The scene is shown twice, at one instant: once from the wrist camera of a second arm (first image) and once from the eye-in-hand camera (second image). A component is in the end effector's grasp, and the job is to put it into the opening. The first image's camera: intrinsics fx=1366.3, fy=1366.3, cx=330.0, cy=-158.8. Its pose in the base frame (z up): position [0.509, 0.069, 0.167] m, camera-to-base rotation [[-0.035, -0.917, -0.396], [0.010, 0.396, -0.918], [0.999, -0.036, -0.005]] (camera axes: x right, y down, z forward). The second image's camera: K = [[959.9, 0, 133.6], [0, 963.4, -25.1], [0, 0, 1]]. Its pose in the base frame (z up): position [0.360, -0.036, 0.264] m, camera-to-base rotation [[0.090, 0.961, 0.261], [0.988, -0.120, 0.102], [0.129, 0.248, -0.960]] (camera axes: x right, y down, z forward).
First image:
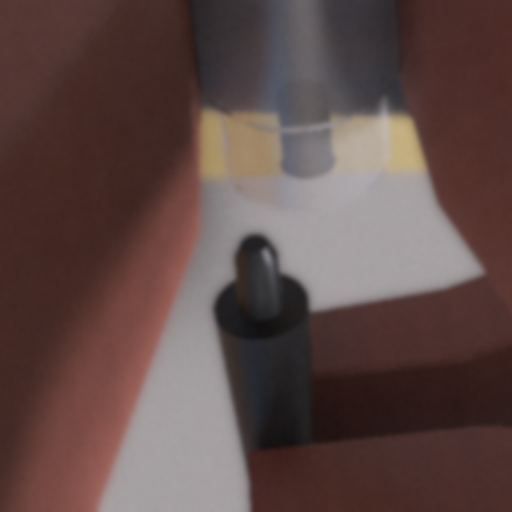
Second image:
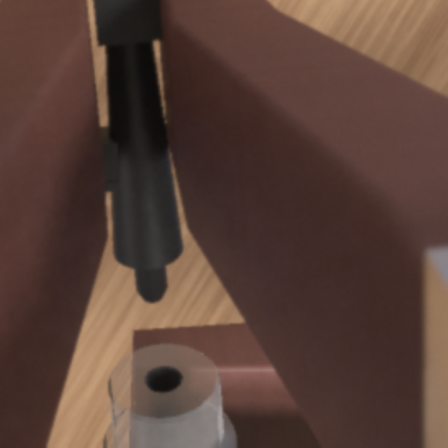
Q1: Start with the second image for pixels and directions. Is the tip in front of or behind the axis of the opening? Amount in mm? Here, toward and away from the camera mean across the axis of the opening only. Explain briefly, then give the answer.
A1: The second image: tip at (152,296), opening at (163,379)
The first image: tip at (254,242), opening at (308,161)
Let g be the gap along the axis, d the offset away from the second image's camera, and s the offset to the right in the second image
s ≈ -0.4 mm
In the second image it looks 9.6 mm out along the axis: 0.77 g + 0.64 d = 9.6
In the first image it looks -5.3 mm across the axis (right is positive): -1.0 d + 0.04 s = -5.3
Solving: g = 8.1 mm, d = 5.3 mm
Answer: behind, 5.3 mm
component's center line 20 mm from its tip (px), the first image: (273,415)
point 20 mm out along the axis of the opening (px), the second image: (150,235)
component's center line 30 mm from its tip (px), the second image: (132,74)
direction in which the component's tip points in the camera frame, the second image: [0.09, 0.95, 0.29]
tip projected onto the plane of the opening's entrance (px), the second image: (157,350)
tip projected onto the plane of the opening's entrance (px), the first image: (245,166)
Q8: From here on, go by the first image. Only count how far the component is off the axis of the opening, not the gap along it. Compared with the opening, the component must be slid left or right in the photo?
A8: Right
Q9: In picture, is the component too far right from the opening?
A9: No
